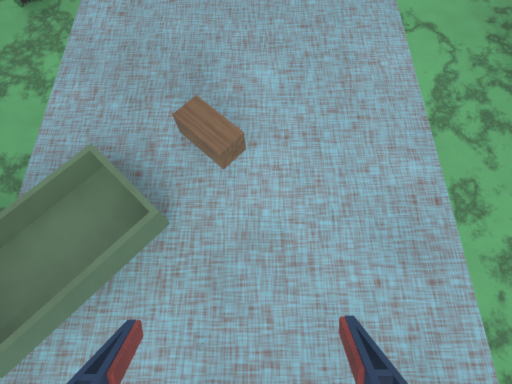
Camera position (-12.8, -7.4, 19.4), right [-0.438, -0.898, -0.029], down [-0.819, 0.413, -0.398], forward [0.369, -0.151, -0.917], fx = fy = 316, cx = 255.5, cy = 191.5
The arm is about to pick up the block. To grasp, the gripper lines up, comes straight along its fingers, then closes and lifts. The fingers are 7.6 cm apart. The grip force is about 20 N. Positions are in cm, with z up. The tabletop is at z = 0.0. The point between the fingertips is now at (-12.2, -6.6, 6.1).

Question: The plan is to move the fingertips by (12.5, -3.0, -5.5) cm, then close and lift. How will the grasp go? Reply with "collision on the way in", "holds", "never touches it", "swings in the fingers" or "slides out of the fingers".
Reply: holds

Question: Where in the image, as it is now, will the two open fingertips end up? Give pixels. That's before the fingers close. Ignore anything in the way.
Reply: (156, 135) and (263, 132)
